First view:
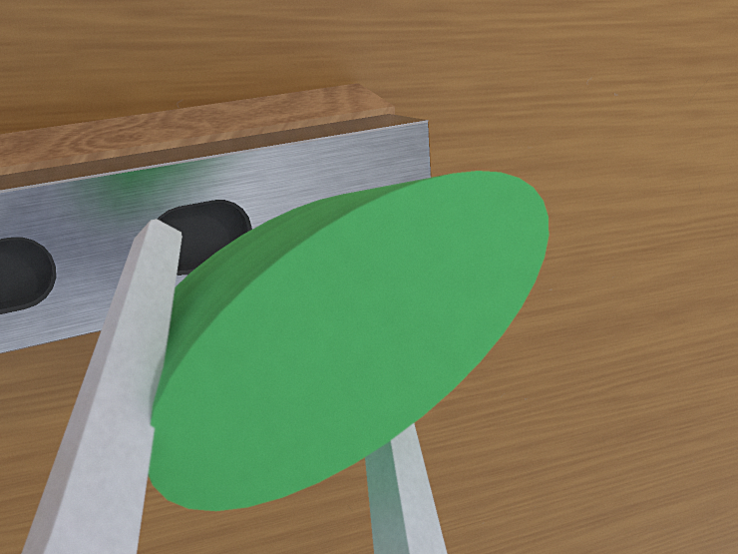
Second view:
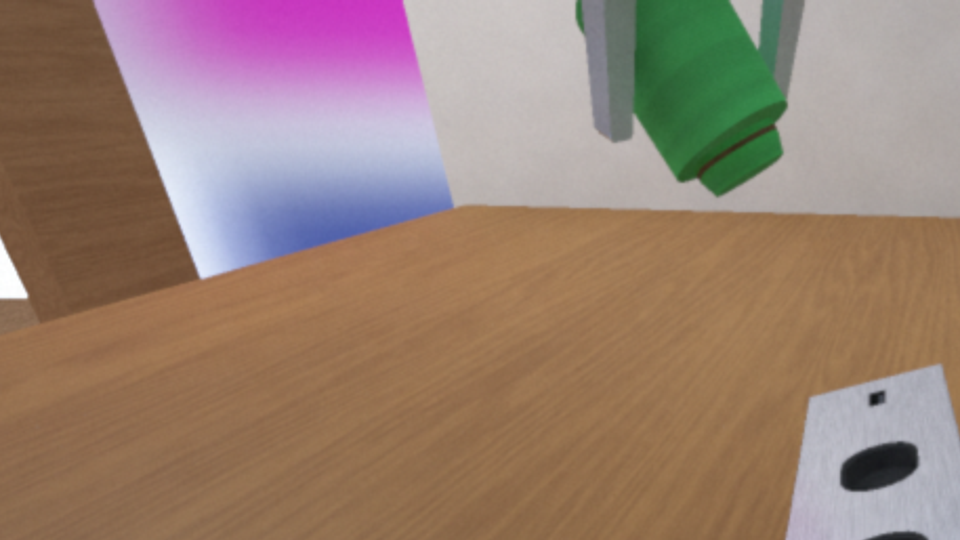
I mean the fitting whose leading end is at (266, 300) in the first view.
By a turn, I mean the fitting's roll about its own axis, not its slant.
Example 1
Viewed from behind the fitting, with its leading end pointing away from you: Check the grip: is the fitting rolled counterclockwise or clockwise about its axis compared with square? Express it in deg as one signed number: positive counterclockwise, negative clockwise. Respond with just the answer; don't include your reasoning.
-33
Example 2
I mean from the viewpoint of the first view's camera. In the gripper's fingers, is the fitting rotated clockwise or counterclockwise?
clockwise
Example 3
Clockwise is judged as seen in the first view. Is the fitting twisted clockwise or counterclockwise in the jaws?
clockwise
